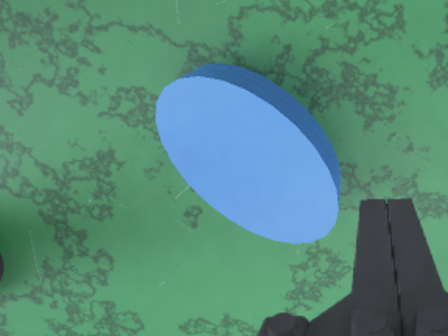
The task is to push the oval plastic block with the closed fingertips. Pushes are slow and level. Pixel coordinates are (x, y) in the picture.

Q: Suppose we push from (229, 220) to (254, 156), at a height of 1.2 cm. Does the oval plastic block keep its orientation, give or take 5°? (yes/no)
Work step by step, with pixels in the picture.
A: In the picture, it goes mostly up.
The center of mass is at (257, 153). Projected to the push's height, it's at (260, 148).
The push's line passes through the center of mass.
Pushing up, through the center of mass, slides it with almost no turn.
Answer: yes
